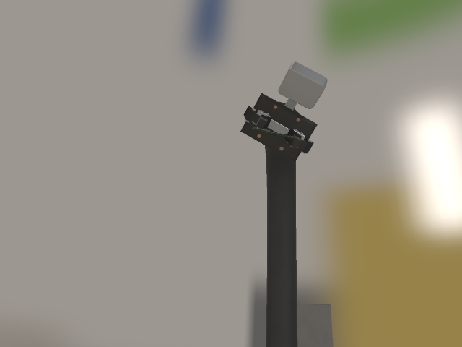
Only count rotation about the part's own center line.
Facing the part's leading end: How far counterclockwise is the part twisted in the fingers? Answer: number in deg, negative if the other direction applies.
16
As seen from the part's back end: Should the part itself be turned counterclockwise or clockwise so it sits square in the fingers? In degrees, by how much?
counterclockwise, 16°
